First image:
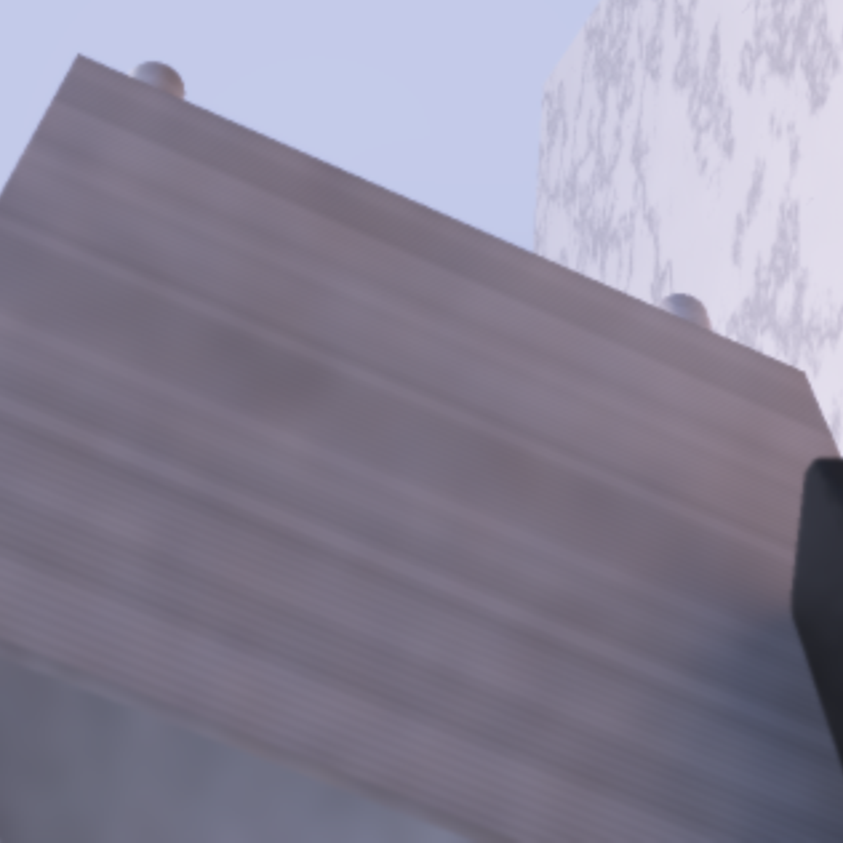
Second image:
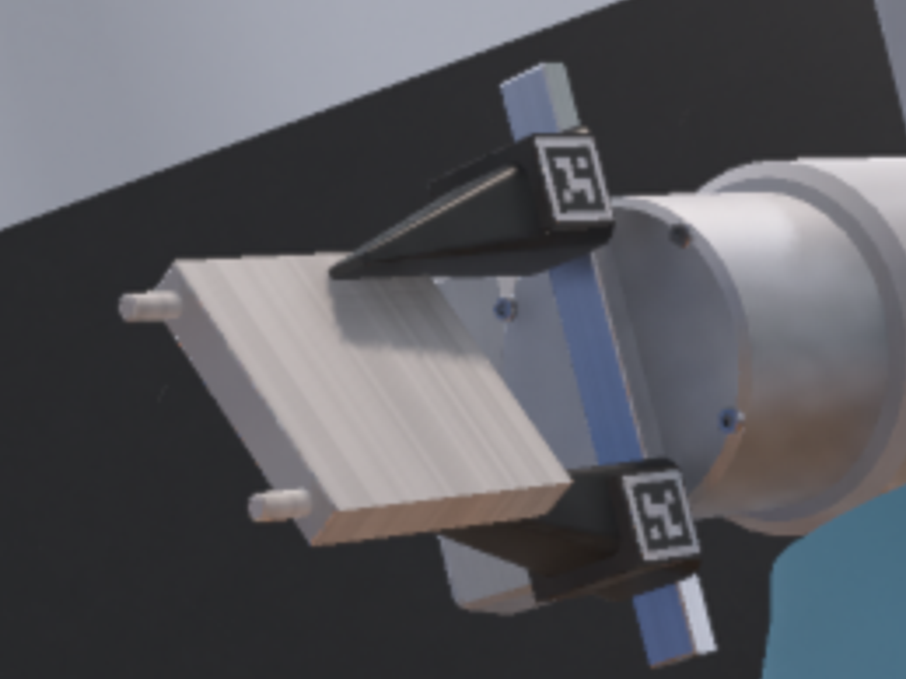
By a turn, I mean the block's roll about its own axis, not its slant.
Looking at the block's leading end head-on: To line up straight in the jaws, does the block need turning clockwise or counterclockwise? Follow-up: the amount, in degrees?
25° clockwise
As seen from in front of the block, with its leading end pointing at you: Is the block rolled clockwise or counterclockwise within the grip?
Counterclockwise
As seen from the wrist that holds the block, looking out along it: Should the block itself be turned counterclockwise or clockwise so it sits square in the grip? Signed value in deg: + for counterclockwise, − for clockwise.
25
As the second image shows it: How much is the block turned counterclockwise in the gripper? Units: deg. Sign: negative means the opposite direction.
25
